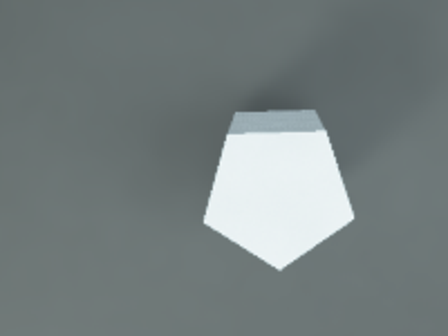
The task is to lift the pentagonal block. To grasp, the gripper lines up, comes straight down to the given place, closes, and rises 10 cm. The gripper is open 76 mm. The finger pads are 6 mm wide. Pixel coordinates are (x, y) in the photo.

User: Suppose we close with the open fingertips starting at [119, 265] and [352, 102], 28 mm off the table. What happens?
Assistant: It's held firmly, and lifts cleanly.
